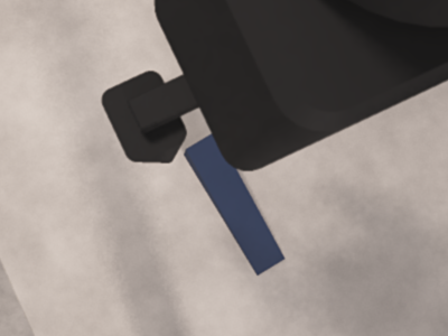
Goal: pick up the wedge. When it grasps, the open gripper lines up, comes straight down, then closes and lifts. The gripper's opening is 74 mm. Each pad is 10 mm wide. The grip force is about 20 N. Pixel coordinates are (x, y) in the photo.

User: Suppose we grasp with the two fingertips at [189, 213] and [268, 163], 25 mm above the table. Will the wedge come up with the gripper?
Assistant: No.
